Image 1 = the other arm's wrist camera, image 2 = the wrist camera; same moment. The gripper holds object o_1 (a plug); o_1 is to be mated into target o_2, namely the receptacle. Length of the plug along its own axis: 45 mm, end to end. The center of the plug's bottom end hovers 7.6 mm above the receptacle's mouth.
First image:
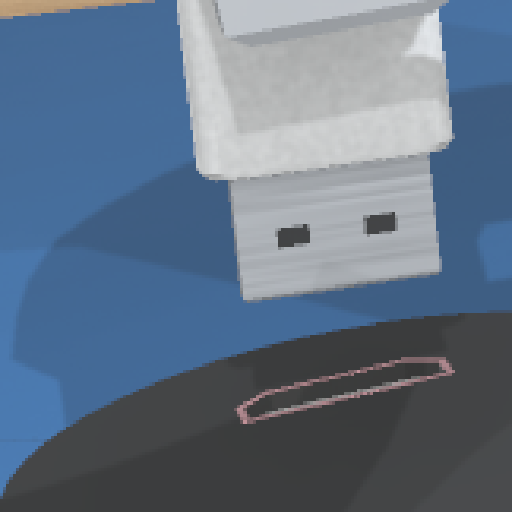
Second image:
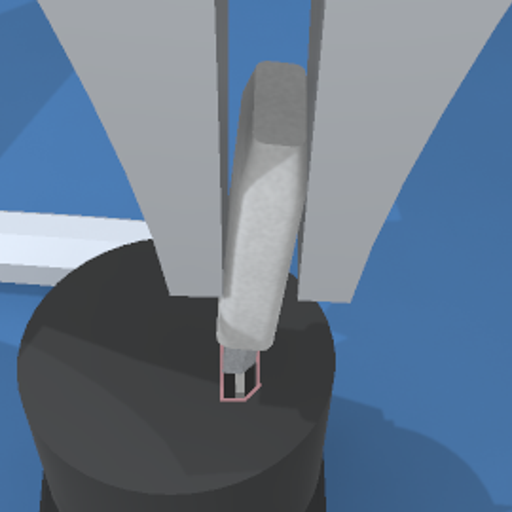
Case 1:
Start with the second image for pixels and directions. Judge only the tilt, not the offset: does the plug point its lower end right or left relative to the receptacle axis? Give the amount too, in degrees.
left, 5 degrees
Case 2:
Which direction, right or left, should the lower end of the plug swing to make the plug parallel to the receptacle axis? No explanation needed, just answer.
right
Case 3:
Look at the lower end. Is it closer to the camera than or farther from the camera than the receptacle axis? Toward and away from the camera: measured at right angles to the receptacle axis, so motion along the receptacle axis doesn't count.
closer
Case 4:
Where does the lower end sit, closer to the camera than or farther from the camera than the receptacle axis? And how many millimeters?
closer, 1.1 mm
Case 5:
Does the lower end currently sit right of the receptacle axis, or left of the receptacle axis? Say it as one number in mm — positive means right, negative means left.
0.0
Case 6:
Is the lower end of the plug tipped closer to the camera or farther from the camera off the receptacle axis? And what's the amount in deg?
farther, 4 degrees
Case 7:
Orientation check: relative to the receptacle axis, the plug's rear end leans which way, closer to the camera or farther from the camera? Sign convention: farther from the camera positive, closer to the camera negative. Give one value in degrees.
-4
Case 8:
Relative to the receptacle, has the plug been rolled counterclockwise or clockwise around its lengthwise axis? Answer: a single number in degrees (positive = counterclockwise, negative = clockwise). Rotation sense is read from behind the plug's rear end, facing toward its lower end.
-3
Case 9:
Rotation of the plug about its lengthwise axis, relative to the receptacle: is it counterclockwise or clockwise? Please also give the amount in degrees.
clockwise, 3 degrees
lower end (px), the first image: (340, 283)
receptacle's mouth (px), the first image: (343, 386)
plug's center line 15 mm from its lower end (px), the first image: (316, 77)
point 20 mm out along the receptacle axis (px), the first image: (296, 119)
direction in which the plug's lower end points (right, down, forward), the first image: [0.10, 0.99, 0.09]
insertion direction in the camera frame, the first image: [0.13, 0.97, 0.19]
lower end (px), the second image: (240, 333)
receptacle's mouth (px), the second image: (240, 358)
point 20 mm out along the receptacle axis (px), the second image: (241, 270)
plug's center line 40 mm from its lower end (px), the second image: (274, 135)
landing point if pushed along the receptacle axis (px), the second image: (240, 363)
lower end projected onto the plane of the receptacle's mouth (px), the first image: (357, 383)
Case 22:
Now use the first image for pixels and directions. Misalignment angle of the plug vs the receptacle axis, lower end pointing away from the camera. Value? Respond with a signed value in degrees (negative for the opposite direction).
-5
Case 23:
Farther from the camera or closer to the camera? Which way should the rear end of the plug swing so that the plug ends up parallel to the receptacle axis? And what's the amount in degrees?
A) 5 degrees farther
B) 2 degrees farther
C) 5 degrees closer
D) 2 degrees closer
C
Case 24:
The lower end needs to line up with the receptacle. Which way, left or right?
left
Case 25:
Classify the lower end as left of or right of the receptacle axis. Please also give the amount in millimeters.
right, 1.0 mm
